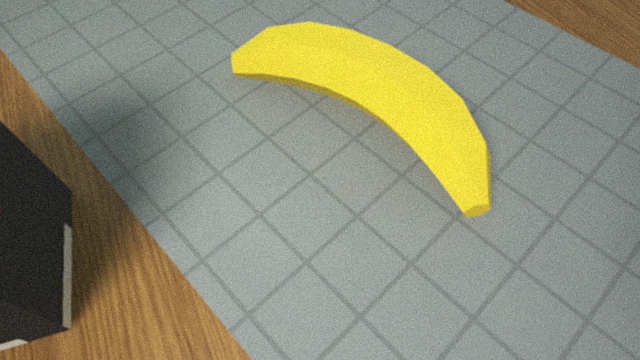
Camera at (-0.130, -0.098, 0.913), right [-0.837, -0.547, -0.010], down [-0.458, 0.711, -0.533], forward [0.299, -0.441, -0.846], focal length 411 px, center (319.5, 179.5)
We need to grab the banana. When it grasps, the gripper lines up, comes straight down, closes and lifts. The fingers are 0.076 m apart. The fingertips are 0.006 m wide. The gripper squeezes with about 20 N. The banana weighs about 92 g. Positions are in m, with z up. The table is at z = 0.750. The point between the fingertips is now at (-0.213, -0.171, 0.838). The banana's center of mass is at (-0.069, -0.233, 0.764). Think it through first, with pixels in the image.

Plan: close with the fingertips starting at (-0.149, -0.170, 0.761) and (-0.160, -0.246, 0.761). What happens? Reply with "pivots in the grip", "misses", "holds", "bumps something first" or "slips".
Open fingertips: (471, 281) and (558, 156)
Their height above the table: 0.011 m
Way in: clear.
Between the pads: nothing. They close 0.010 m to the side of it.
Answer: misses
